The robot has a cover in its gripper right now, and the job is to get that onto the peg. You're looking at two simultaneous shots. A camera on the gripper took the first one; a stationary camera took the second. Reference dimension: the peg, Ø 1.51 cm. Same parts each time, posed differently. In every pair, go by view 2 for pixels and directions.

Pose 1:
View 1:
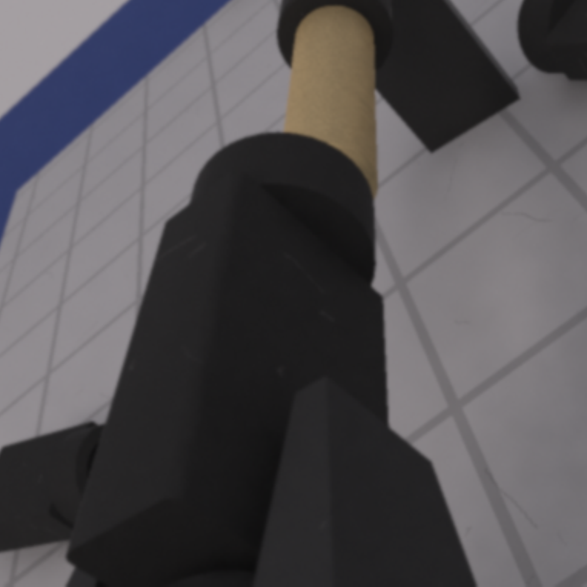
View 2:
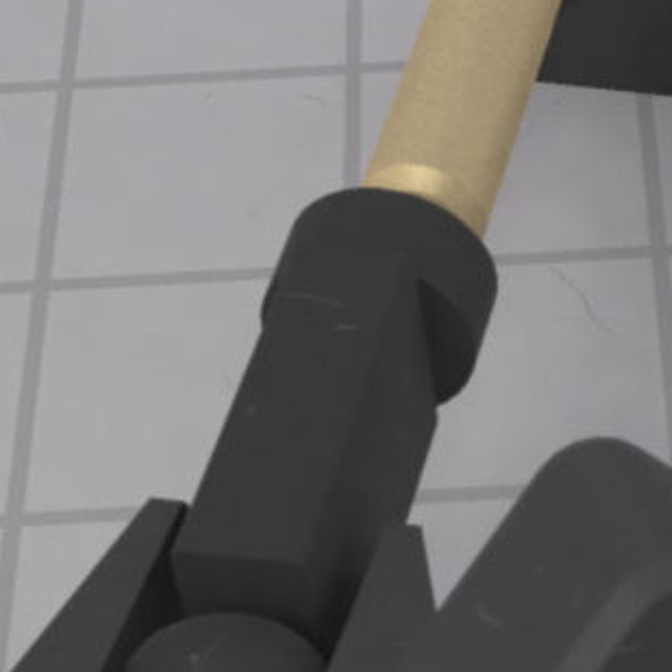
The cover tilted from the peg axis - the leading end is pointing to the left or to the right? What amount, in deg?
0°

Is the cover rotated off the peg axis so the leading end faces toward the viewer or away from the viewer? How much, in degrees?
0°
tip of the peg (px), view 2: (416, 226)
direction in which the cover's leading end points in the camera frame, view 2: [0.20, -0.69, 0.70]

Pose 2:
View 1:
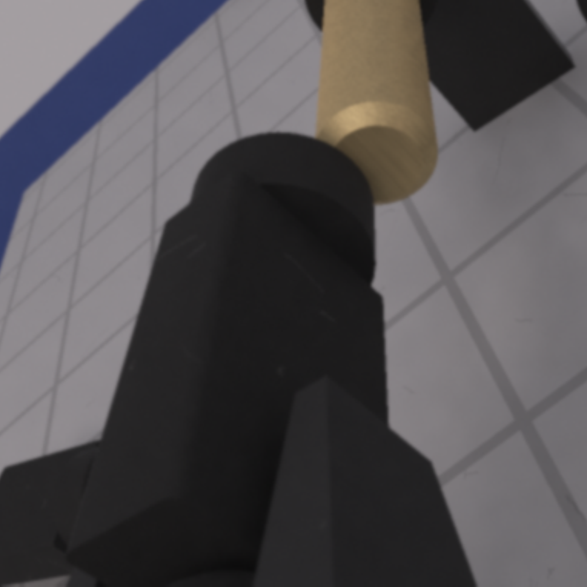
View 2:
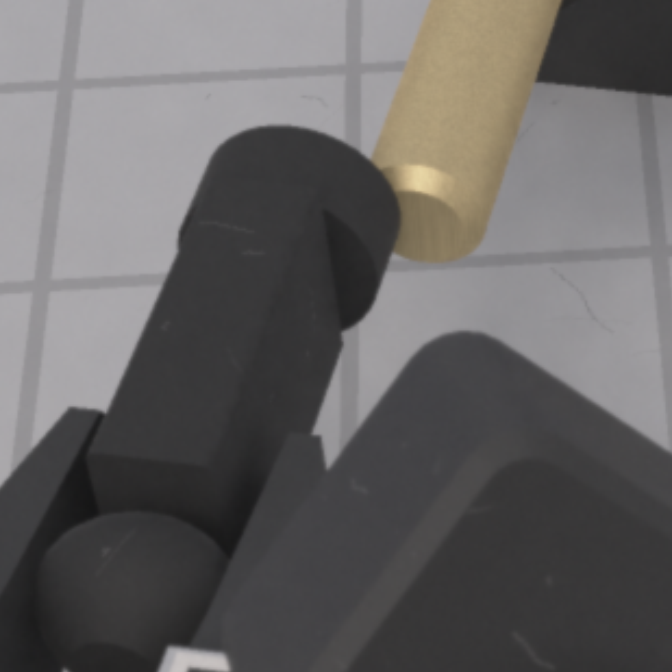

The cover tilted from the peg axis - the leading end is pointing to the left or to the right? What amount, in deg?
0°

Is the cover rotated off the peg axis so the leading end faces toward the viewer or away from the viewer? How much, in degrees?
0°

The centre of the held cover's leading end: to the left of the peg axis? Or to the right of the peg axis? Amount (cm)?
1.30 cm left
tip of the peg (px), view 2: (416, 226)
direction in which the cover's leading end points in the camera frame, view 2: [0.20, -0.69, 0.70]
